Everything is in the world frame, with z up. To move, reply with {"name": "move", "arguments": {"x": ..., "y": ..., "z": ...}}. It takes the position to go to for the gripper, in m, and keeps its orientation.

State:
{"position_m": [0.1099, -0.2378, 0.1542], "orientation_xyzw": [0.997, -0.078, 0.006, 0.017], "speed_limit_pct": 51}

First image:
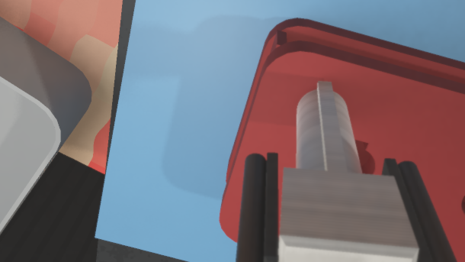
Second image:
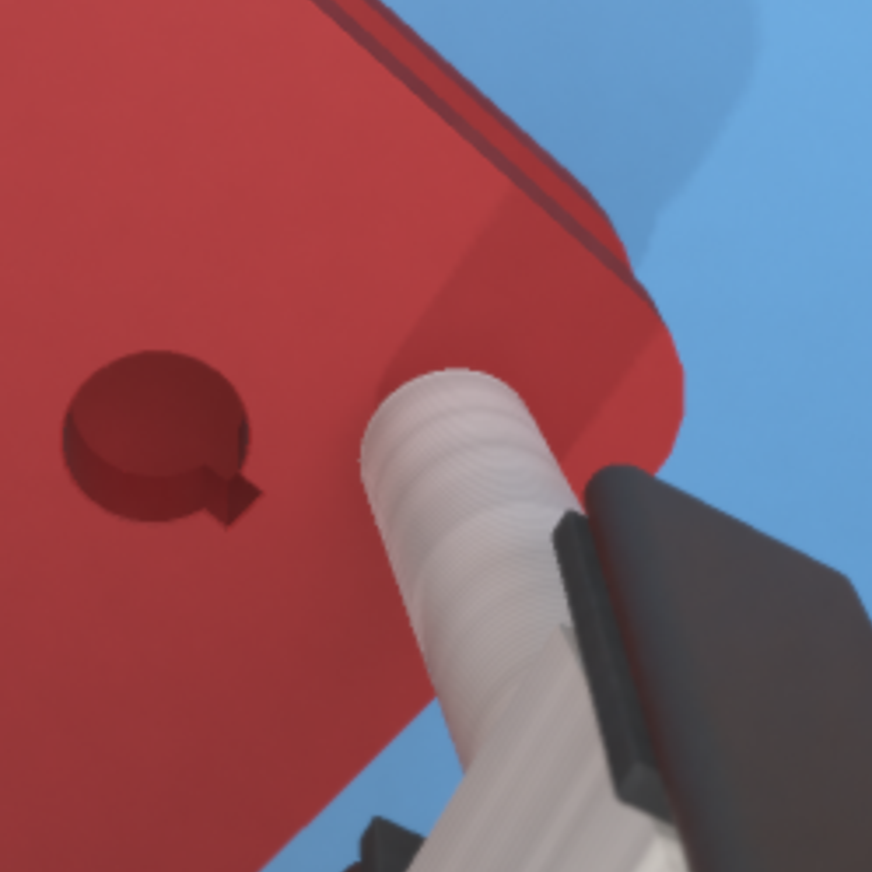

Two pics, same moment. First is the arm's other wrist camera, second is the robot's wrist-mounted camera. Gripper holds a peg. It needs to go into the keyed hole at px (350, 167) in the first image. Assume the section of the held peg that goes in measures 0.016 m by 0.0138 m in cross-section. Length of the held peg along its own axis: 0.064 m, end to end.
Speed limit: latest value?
51%
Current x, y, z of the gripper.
[0.1099, -0.2378, 0.1542]
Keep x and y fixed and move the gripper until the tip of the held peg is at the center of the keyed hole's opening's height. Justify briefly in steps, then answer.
Now at [0.1099, -0.2378, 0.1542]
Move by [0.0000, 0.0000, -0.0027]
x: 0.1099 + 0.0000 = 0.1099
y: -0.2378 + 0.0000 = -0.2378
z: 0.1542 - 0.0027 = 0.1515
So: {"name": "move", "arguments": {"x": 0.1099, "y": -0.2378, "z": 0.1515}}
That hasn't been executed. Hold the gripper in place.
{"name": "move", "arguments": {"x": 0.1099, "y": -0.2378, "z": 0.1542}}
